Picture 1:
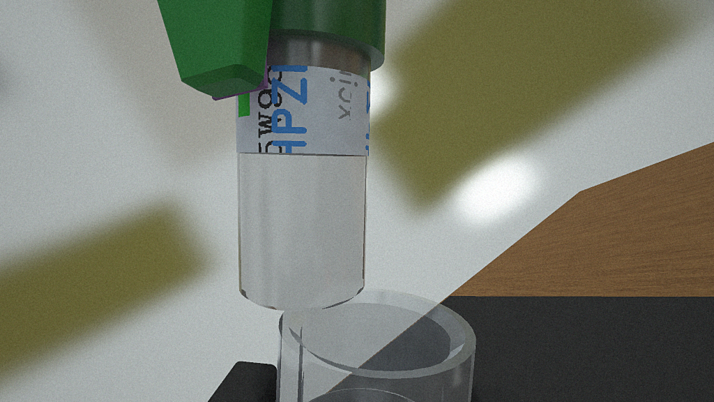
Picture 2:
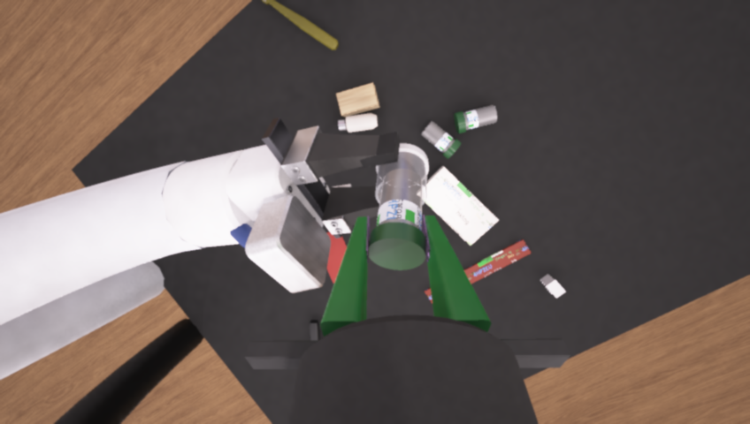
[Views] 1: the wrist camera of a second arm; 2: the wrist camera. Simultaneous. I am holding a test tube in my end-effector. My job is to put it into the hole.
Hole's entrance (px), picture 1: (375, 320)
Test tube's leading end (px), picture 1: (303, 287)
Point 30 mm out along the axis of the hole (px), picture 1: (386, 138)
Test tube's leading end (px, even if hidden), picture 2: (402, 182)
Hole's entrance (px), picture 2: (401, 195)
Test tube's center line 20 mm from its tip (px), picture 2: (400, 208)
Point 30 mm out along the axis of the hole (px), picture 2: (399, 235)
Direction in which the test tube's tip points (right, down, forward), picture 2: [0.12, -0.75, 0.65]
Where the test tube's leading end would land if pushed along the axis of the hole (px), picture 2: (402, 178)
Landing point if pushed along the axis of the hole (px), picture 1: (302, 303)
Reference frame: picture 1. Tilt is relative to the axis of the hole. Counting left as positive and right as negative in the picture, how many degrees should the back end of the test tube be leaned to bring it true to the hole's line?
-2°
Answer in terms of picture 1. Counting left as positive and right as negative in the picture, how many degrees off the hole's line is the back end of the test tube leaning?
2°
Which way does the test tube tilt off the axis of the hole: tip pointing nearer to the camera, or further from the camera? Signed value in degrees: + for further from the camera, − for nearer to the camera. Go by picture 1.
1
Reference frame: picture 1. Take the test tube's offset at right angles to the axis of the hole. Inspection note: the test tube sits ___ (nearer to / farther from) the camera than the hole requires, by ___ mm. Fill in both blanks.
Farther from, 6.3 mm
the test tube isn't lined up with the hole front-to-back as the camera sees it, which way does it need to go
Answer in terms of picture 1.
forward, toward the camera
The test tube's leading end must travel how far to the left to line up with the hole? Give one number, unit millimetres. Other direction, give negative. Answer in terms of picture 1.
-12.9
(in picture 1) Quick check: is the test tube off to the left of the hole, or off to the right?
It's off to the left.
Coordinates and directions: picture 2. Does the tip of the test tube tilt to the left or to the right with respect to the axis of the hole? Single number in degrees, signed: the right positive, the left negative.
2
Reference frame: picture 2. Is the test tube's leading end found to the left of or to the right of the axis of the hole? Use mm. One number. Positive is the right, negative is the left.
0.7
